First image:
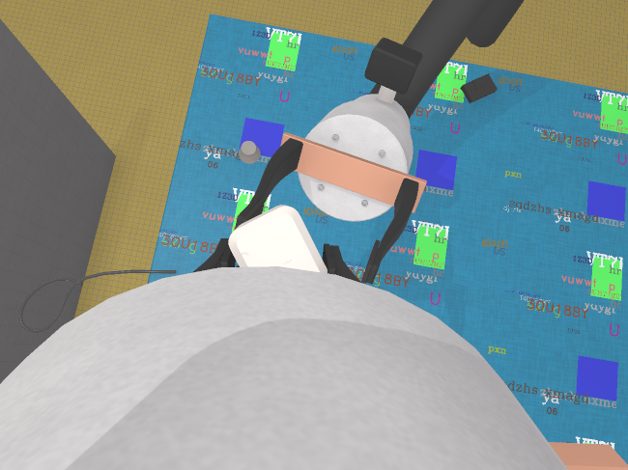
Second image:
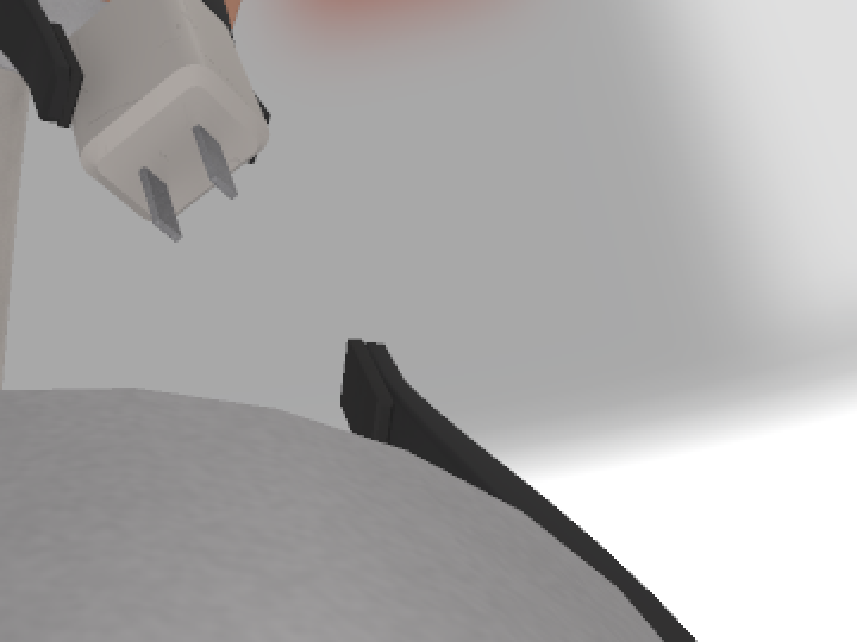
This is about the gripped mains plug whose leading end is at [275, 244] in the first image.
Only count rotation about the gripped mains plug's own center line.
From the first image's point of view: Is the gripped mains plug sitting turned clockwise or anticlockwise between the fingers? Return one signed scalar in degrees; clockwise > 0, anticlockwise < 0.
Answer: -31
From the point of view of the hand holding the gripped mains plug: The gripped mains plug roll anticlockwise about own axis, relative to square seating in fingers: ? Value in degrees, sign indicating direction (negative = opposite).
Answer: +31
